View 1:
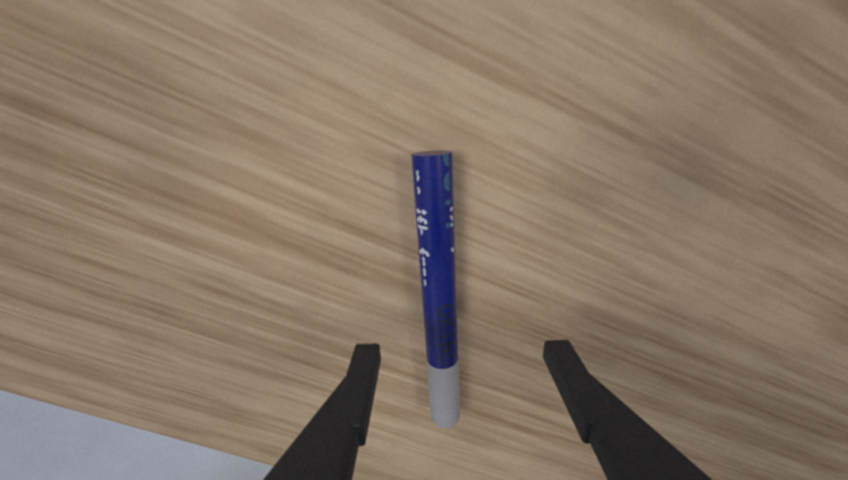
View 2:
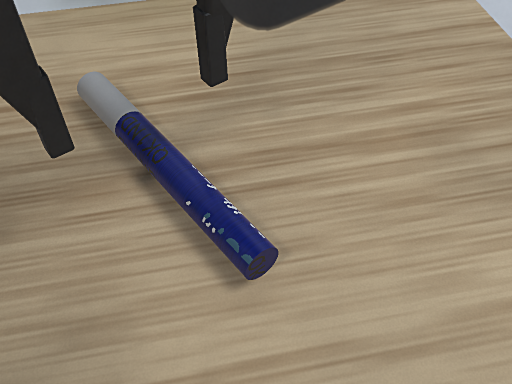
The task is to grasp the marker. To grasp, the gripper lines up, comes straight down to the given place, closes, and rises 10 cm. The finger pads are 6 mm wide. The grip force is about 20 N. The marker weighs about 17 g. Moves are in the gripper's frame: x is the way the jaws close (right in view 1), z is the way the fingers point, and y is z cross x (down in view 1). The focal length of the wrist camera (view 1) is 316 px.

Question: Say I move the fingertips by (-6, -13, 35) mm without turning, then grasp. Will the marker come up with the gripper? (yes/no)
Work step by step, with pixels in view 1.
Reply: Open fingertips: (376, 275) and (506, 272)
Their height above the table: 8 mm
Way in: clear.
The fingers overlap it by 8 mm from their tips.
Width at the pads: 15 mm
Once gripped, the pads press on it about 5° from head-on.
Weight: about 17 g
Center of mass: (439, 307), 18 mm horizontally from the middle of where it's gripped
The pads can hold that.
Answer: yes

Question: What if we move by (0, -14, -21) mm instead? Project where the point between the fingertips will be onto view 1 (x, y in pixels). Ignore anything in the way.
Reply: (469, 361)

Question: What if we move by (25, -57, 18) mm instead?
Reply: (532, 179)
